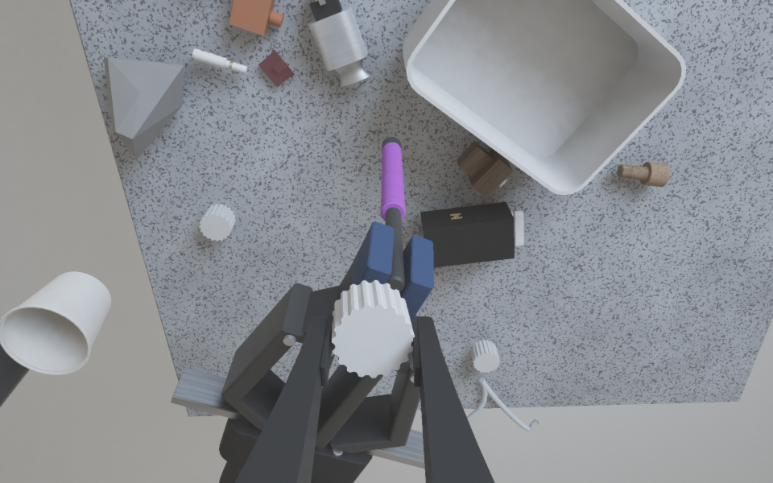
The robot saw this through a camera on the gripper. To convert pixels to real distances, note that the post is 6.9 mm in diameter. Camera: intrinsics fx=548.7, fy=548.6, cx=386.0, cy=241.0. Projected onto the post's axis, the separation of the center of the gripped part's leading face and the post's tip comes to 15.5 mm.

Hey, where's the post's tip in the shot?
(394, 286)
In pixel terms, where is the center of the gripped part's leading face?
(370, 314)
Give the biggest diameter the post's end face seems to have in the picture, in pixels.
15 px
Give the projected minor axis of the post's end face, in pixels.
13 px
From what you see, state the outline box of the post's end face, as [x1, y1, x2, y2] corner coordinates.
[387, 279, 402, 292]
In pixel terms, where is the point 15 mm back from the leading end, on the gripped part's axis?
(372, 338)
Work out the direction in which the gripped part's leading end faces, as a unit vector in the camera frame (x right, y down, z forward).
[-0.08, -0.32, 0.94]
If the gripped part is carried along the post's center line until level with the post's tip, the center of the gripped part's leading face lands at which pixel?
(371, 287)
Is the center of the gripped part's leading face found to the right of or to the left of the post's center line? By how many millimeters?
Left, 8 mm
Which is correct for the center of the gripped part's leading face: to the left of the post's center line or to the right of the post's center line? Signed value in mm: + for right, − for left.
-8
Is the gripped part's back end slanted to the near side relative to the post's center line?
Yes
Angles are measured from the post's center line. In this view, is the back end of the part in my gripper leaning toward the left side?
No
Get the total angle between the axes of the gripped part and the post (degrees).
11 degrees
